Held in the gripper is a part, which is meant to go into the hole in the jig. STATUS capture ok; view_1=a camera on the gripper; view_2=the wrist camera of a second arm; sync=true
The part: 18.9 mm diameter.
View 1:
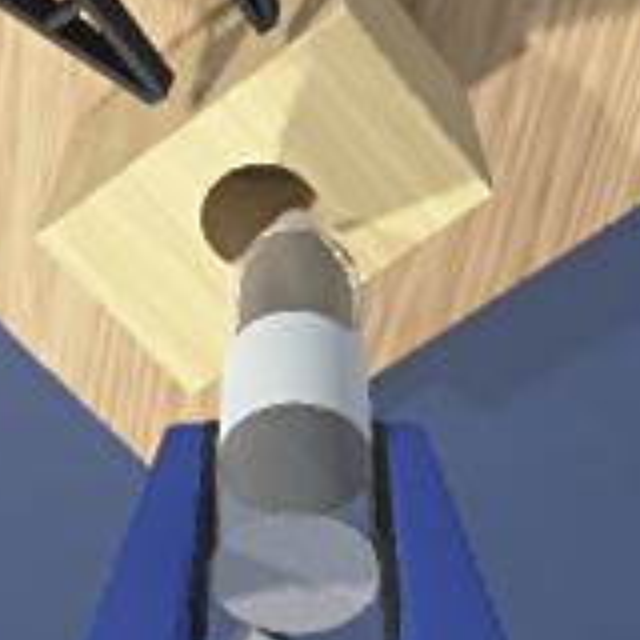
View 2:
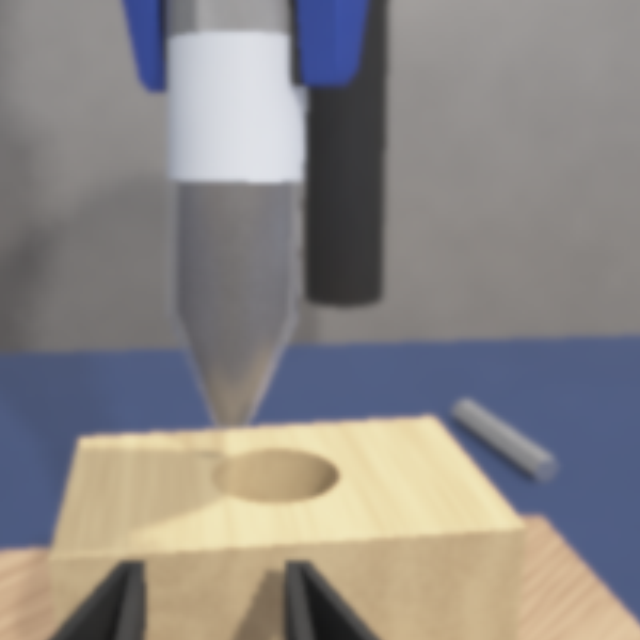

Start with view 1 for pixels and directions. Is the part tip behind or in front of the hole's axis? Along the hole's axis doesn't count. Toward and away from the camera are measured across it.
In front

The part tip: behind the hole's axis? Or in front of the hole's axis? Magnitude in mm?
In front, 3.7 mm

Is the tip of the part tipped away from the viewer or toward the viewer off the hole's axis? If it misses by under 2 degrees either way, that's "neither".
Toward

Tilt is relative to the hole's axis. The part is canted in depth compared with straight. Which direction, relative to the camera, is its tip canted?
Toward the camera

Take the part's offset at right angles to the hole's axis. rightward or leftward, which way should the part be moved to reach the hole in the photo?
leftward

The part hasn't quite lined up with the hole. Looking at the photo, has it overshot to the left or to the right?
It has overshot to the right.
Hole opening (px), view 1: (261, 219)
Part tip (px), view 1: (295, 222)
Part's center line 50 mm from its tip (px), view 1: (295, 434)
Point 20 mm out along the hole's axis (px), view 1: (258, 280)
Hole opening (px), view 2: (275, 474)
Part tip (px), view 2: (231, 427)
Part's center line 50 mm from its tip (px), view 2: (236, 82)
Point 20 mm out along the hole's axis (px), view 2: (272, 350)
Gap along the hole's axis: 7.9 mm
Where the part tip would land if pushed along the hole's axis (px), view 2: (233, 475)
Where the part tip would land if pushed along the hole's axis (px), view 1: (295, 199)

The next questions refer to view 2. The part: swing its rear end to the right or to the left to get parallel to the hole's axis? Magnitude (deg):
Left, 3 degrees
